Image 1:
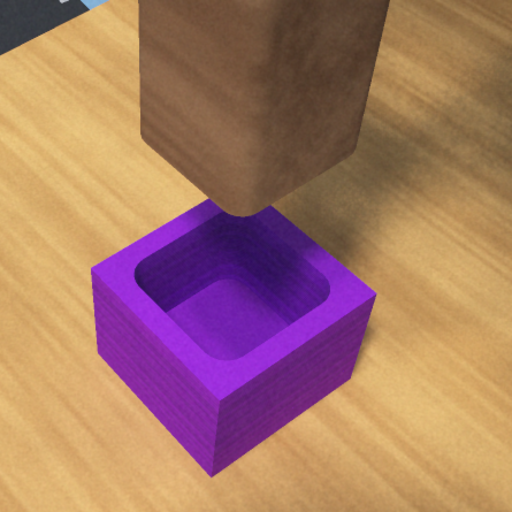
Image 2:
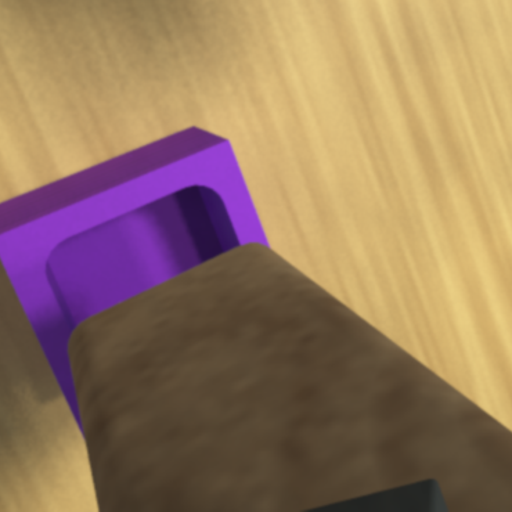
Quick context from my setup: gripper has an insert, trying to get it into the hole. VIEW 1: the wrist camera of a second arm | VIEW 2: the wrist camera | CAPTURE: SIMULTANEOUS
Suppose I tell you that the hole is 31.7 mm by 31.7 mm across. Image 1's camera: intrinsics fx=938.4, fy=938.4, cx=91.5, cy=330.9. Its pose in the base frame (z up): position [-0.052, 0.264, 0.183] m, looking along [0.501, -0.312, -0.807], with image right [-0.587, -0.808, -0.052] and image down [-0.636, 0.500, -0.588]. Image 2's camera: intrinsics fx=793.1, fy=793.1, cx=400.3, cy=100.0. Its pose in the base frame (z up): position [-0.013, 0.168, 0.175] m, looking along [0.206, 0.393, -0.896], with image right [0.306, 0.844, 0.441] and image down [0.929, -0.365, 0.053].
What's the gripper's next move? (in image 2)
It's lined up and straight, so guide it straight in.
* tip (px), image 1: x=246, y=138
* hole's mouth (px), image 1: x=230, y=280
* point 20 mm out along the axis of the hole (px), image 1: x=238, y=213
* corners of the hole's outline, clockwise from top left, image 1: x=123, y=270, x=238, y=201, x=341, y=290, x=222, y=370
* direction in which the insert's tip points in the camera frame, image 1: [0.05, 0.59, 0.81]
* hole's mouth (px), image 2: x=161, y=291
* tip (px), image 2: x=206, y=373
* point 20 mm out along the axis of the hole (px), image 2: x=183, y=326
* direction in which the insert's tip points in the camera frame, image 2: [-0.44, -0.06, 0.90]
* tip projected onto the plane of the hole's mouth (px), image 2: x=159, y=295
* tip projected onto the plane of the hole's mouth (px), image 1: x=231, y=277
